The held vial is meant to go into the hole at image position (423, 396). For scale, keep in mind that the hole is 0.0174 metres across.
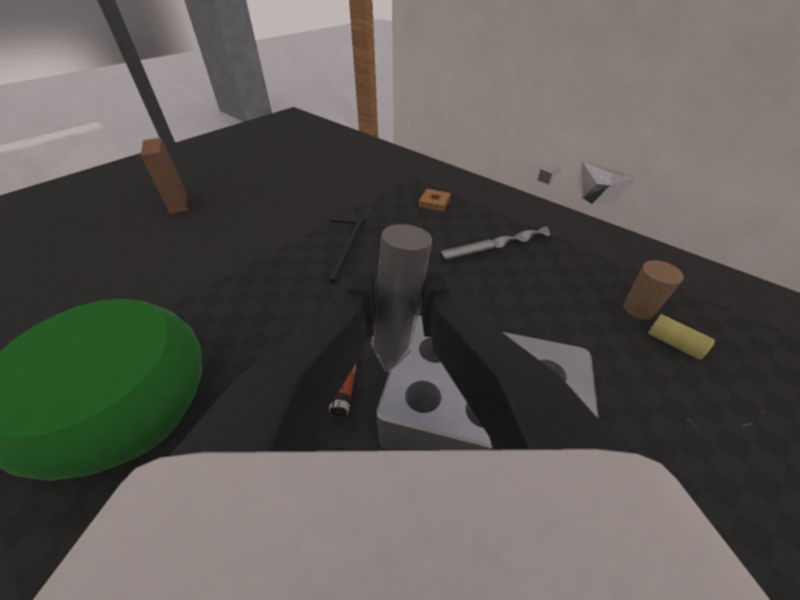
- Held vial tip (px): (388, 368)
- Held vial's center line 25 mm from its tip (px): (394, 327)
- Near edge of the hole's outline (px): (423, 413)
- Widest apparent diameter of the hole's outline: 37 px
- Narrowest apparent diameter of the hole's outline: 32 px
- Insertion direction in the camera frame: [0.00, 0.71, 0.70]
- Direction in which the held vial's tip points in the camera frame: [-0.11, 0.77, 0.62]
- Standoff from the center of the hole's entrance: 19.5 mm
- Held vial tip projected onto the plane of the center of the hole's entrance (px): (389, 391)
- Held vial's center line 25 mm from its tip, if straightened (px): (386, 331)
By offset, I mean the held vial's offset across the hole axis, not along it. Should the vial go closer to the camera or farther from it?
Closer
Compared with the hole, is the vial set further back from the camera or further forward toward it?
Further back
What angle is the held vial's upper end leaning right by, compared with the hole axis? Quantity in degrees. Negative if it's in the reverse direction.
6
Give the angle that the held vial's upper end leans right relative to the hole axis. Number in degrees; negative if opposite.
6
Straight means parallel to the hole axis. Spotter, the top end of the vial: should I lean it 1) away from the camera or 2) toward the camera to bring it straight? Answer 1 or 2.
2
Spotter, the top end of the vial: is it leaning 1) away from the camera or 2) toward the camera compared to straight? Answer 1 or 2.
1
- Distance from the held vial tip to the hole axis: 16.3 mm
